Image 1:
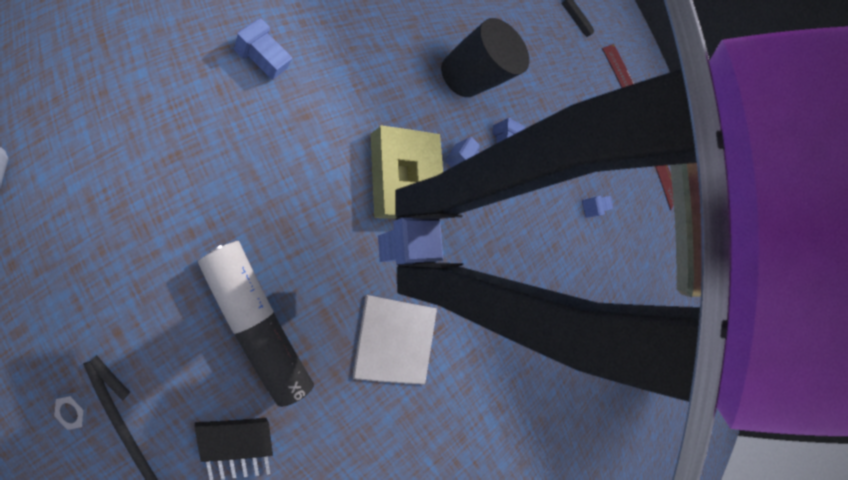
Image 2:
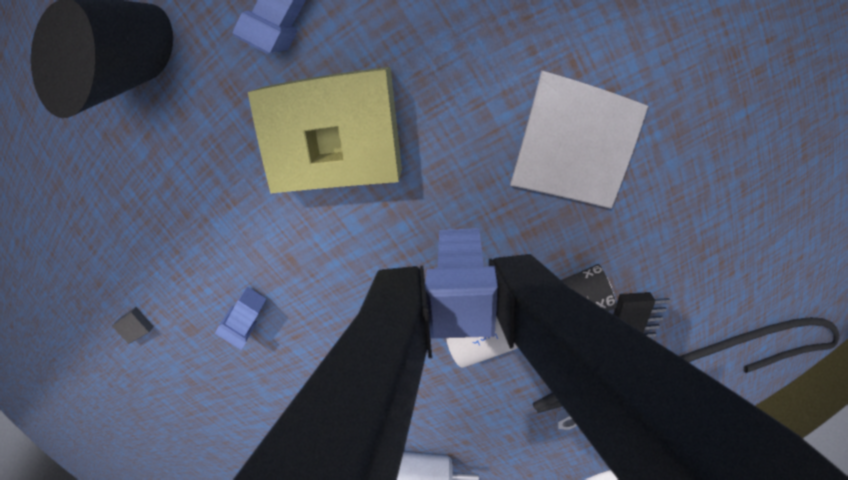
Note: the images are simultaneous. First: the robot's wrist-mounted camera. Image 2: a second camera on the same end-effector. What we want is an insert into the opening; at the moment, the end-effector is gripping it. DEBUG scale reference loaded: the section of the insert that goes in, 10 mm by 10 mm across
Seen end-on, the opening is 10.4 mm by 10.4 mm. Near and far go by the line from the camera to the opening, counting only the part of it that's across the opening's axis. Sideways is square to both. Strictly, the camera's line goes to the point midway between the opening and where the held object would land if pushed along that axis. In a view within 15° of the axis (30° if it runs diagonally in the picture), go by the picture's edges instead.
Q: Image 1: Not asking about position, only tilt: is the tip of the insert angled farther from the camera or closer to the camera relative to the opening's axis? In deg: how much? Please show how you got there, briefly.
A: Tip at [390, 248]
20 mm back along its center line: [415, 241]
If it were straight, that would be at [417, 243]
The difference has a component of 1.9 px closer to the camera
At about 2.59 px/mm, that's 1.9 / 2.59 = 0.7 mm
Its tail end leans asin(0.7 / 20) = 2° that way, so its tip points farther from the camera
So: 2° farther

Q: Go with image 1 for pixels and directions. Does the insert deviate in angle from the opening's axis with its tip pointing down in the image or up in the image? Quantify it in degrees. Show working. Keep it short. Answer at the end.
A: Tip at [390, 248]
20 mm back along its center line: [415, 241]
If it were straight, that would be at [417, 243]
The difference has a component of 2.3 px up in the image
At about 3.0 px/mm, that's 2.3 / 3.0 = 0.8 mm
Its tail end leans asin(0.8 / 20) = 2° that way, so its tip points down in the image
So: 2° down

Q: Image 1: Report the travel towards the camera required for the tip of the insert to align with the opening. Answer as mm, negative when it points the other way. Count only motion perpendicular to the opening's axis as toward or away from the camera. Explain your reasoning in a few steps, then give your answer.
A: Image 1: tip at [390, 248], opening at [408, 170]
Image 2: tip at [459, 245], opening at [323, 145]
Let g be the gap along the axis, d the offset away from image 1's camera, and s the offset downward in image 1
s ≈ 27.7 mm
In image 1 it looks -19.5 mm out along the axis: 0.56 g + 0.82 d - 0.11 s = -19.5
In image 2 it looks 41.5 mm across the axis (right is positive): -0.96 d + 0.29 s = 41.5
Solving: g = 21.7 mm, d = -34.9 mm
So: -34.9
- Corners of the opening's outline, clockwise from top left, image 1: [398, 159], [417, 161], [418, 182], [399, 180]
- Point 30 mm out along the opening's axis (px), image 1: [444, 152]
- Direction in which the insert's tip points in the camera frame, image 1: [-0.49, 0.13, 0.86]
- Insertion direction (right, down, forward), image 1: [-0.53, 0.11, 0.84]
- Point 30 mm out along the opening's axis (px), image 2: [288, 183]
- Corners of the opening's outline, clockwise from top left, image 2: [304, 131], [337, 127], [343, 160], [310, 164]
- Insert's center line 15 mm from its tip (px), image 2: [461, 282]
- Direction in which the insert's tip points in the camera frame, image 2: [0.06, -0.54, 0.84]
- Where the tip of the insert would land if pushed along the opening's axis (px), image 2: [456, 208]
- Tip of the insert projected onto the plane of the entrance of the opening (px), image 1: [367, 253]

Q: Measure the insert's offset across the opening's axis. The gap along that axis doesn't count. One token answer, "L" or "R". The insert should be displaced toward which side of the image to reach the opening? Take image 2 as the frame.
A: L

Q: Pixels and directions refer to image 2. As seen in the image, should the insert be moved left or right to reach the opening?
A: Left
